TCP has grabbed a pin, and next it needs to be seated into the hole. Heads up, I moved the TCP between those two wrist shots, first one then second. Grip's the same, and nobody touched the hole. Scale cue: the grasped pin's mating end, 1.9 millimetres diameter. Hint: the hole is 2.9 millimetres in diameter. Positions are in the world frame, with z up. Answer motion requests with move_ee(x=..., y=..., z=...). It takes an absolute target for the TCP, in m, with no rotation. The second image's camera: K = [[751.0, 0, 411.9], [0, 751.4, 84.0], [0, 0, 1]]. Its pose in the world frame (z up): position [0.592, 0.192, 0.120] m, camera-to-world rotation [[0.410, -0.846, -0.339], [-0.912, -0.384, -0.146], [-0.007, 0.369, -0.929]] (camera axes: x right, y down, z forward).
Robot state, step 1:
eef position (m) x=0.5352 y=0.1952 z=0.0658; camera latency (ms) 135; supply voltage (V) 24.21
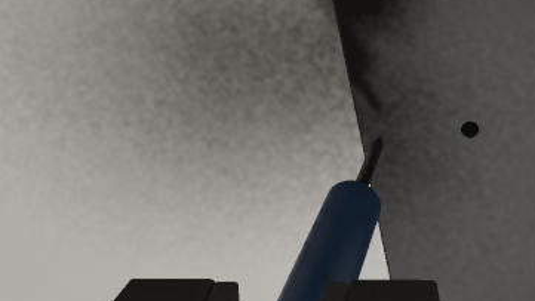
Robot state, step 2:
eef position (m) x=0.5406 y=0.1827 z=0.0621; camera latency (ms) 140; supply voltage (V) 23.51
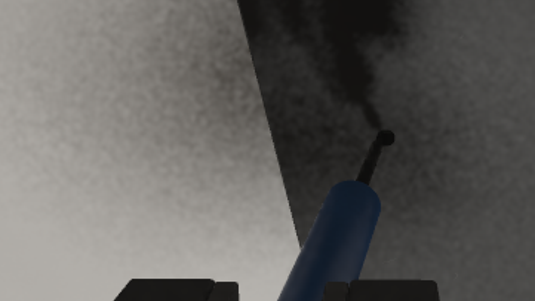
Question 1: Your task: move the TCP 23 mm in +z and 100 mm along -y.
move_ee(x=0.5406, y=0.0827, z=0.0851)
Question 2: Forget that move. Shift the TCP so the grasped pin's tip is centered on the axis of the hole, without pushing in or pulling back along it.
move_ee(x=0.5403, y=0.1817, z=0.0621)
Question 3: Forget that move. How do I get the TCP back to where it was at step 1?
move_ee(x=0.5352, y=0.1952, z=0.0658)
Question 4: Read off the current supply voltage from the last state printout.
23.51 V
